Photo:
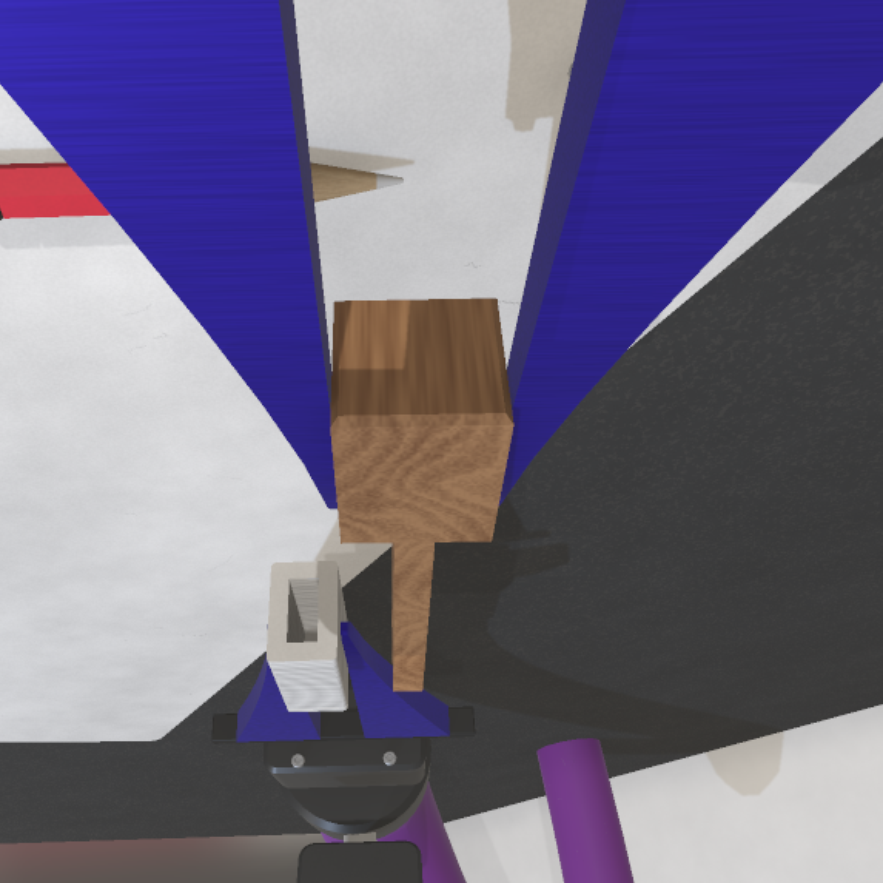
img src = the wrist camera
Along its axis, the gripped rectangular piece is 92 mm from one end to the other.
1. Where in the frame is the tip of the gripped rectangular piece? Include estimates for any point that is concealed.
[406, 656]
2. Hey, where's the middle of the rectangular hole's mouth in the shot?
[303, 609]
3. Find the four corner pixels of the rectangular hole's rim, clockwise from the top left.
[289, 578], [318, 577], [317, 641], [286, 642]
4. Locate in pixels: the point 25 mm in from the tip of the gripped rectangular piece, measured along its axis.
[408, 602]
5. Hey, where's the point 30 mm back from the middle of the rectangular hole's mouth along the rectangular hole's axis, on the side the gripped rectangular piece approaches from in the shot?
[286, 549]
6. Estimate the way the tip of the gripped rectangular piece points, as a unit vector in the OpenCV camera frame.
[0.02, 0.56, 0.83]
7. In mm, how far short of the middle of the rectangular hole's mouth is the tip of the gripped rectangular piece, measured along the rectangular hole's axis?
11 mm
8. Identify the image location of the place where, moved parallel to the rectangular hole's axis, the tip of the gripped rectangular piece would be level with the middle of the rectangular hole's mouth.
[407, 675]
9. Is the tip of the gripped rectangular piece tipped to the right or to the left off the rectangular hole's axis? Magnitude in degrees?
2° left
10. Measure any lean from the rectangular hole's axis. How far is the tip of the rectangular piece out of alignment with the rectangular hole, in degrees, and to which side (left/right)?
2 degrees, left
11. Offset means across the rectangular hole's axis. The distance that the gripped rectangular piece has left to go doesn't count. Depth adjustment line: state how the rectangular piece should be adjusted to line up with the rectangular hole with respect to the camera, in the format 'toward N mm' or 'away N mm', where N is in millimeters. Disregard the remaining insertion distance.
away 21 mm
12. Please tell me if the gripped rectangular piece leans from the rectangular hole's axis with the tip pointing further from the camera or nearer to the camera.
nearer
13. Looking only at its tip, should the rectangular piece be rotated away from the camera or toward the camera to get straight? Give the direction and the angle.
Away from the camera, 2°
